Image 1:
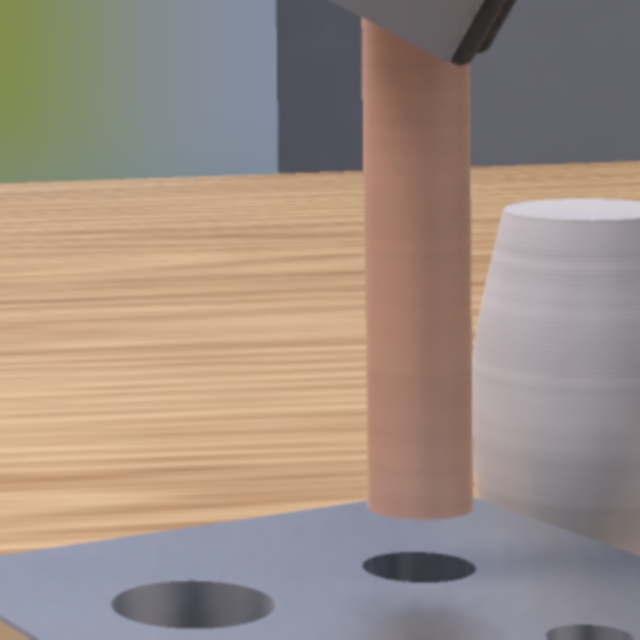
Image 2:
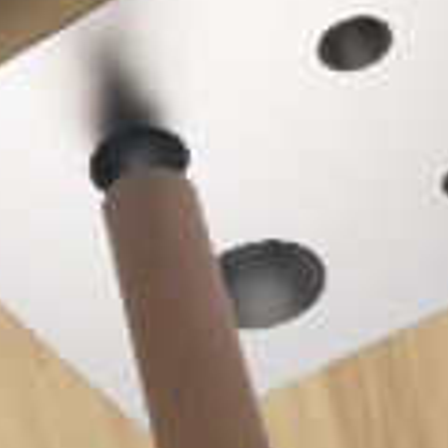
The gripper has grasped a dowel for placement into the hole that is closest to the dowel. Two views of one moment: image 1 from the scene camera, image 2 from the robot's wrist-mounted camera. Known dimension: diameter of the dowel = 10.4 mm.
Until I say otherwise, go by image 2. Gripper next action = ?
It's lined up and straight, so guide it straight in.

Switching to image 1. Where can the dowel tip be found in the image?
(420,506)

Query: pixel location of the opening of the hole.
(418,567)

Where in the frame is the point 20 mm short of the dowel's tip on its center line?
(418,310)

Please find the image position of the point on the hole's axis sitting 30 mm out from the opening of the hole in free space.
(417,273)

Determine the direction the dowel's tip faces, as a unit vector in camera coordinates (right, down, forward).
[0.03, 0.99, 0.10]

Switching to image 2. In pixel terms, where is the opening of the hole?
(138,164)

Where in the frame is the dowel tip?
(149,202)

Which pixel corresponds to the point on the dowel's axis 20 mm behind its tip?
(185,344)

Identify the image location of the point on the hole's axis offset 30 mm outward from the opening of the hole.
(195,374)

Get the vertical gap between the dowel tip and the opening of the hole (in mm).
6.2

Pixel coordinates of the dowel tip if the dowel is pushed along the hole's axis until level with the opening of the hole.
(138,163)

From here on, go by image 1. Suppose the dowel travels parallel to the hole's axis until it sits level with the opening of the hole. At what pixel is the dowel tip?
(420,567)
